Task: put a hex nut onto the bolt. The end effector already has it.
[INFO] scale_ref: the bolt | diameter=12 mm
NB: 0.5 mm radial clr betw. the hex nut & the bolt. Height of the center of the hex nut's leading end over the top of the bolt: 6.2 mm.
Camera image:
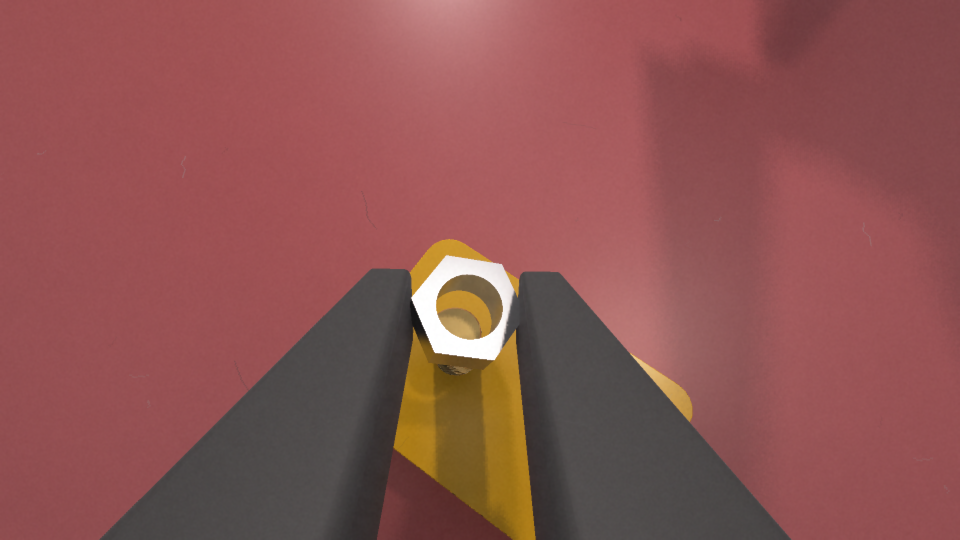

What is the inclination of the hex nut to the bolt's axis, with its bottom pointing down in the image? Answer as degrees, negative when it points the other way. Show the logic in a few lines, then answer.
Bottom at (460, 320)
10 mm back along its center line: (469, 306)
If it were straight, that would be at (459, 306)
The difference has a component of 0.0 px up in the image
At about 5.06 px/mm, that's 0.0 / 5.06 = 0.0 mm
Its rear end leans asin(0.0 / 10) = 0° that way
Final answer: 0
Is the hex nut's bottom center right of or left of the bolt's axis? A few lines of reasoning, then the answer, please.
Bottom at (460, 320), bolt at (454, 332)
Gap along the axis ≈ 6.2 mm
Pushed straight on, it lands at (461, 328)
Its miss has a component of 6.4 px right
Scale that way ≈ 4.64 px/mm
Offset = 6.4 / 4.64 = 1.4 mm
Final answer: right
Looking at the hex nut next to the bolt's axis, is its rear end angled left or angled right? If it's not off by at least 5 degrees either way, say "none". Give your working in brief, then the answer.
Bottom at (460, 320)
10 mm back along its center line: (469, 306)
If it were straight, that would be at (459, 306)
The difference has a component of 9.6 px right
At about 5.27 px/mm, that's 9.6 / 5.27 = 1.8 mm
Its rear end leans asin(1.8 / 10) = 10° that way, so its bottom points left
Final answer: right
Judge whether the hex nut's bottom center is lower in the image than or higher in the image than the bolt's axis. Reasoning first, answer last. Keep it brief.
Bottom at (460, 320), bolt at (454, 332)
Gap along the axis ≈ 6.2 mm
Pushed straight on, it lands at (461, 328)
Its miss has a component of 4.5 px up in the image
Scale that way ≈ 4.51 px/mm
Offset = 4.5 / 4.51 = 1.0 mm
Final answer: higher
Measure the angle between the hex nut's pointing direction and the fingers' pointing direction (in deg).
49 degrees
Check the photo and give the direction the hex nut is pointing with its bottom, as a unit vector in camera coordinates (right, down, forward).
[-0.20, 0.34, 0.92]
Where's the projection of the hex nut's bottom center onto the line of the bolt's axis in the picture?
(453, 325)
